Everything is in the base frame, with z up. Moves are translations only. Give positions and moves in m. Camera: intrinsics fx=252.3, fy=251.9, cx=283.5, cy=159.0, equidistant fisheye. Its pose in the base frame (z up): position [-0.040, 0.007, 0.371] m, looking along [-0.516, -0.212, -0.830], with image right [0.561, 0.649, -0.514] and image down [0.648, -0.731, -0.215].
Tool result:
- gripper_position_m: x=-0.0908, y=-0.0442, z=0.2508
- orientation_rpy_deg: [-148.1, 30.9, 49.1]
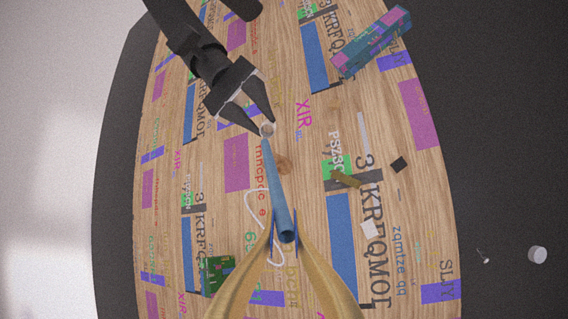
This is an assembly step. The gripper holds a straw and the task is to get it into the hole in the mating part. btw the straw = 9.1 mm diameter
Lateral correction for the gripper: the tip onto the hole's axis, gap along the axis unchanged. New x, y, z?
x=-0.0951, y=-0.0344, z=0.2548
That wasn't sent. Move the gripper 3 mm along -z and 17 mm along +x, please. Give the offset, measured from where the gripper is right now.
x=0.0170, y=0.0000, z=-0.0030
